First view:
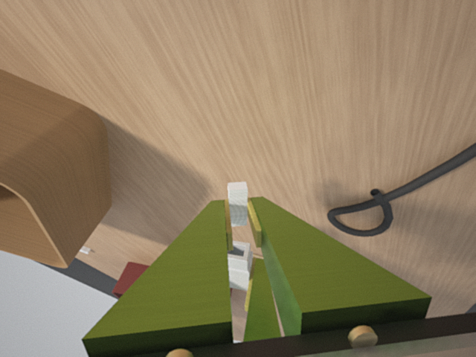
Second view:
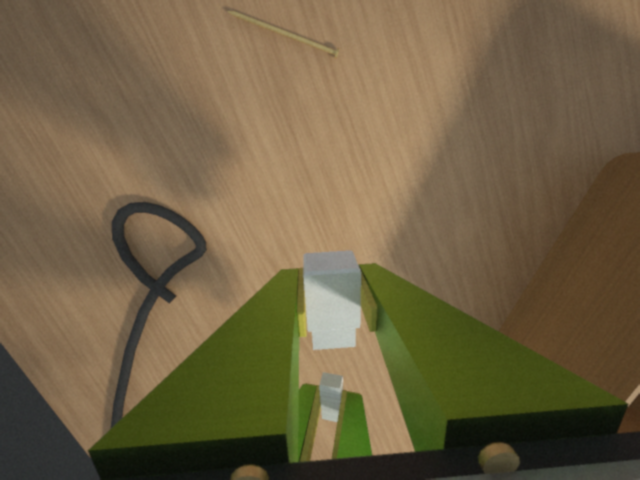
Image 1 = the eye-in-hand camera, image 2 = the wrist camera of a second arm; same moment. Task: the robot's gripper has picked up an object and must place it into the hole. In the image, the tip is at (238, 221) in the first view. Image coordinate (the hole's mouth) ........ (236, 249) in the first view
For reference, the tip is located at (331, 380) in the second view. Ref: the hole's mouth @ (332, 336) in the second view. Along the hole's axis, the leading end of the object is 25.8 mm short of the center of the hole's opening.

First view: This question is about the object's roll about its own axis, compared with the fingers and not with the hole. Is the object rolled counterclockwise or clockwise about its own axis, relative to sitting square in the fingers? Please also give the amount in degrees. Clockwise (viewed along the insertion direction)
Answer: 0 degrees
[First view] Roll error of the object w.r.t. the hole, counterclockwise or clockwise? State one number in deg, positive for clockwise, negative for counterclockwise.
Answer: -18
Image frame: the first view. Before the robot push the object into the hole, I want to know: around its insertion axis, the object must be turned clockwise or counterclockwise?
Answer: Clockwise
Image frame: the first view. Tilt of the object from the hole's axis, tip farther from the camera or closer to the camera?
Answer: closer
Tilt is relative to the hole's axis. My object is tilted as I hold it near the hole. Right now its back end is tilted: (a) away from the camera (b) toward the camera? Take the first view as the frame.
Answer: a
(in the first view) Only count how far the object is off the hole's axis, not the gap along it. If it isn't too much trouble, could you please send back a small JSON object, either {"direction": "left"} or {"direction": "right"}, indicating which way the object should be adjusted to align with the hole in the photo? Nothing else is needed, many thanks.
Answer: {"direction": "left"}
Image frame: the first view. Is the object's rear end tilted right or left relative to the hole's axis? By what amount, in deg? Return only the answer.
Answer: 0 degrees
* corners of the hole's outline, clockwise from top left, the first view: (229, 243), (245, 246), (243, 256), (227, 253)
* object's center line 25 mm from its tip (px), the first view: (237, 186)
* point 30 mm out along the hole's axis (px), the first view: (235, 217)
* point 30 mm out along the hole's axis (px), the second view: (334, 388)
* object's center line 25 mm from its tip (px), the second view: (332, 413)
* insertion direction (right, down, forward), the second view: [-0.04, -0.92, -0.39]
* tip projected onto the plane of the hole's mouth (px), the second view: (329, 335)
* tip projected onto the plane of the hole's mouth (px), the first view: (238, 248)
